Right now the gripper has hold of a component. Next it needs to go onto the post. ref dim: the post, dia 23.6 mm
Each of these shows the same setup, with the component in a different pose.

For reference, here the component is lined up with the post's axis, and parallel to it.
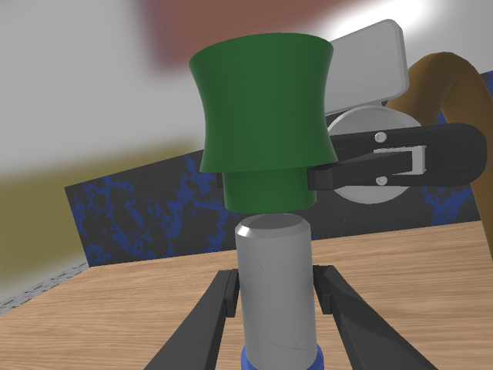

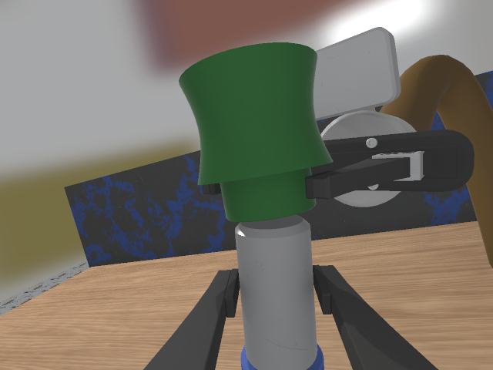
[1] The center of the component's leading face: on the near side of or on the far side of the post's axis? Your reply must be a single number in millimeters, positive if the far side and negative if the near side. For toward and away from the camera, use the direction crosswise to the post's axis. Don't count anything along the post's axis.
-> 0.0

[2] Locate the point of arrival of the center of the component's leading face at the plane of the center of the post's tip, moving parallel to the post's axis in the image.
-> (271, 220)

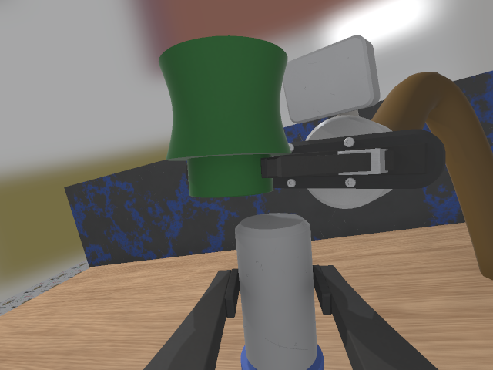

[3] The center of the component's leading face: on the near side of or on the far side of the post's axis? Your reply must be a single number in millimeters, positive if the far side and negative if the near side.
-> 7.7

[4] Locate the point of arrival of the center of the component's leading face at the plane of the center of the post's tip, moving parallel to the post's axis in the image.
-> (233, 217)

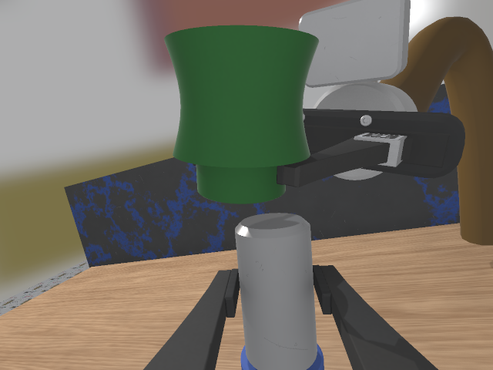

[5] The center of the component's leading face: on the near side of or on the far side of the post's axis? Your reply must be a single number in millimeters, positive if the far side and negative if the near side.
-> 3.1

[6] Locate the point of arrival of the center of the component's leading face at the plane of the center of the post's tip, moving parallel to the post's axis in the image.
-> (244, 219)

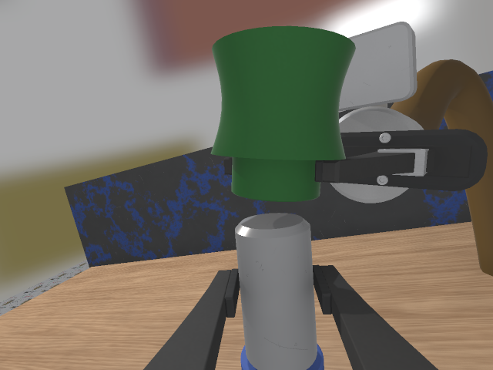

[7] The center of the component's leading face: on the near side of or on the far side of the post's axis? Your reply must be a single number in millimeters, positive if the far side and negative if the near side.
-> 3.5

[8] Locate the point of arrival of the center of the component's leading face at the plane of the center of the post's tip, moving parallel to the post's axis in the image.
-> (276, 217)
